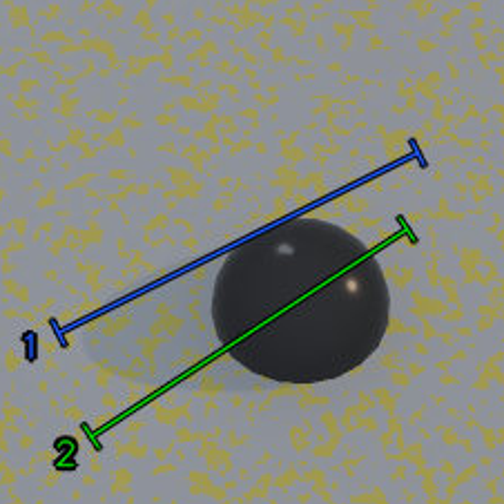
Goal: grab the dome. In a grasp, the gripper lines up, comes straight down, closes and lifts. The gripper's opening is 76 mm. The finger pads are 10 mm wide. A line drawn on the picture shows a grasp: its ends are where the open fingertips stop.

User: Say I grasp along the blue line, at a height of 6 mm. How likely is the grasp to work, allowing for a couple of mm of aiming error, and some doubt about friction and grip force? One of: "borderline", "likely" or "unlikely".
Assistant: unlikely
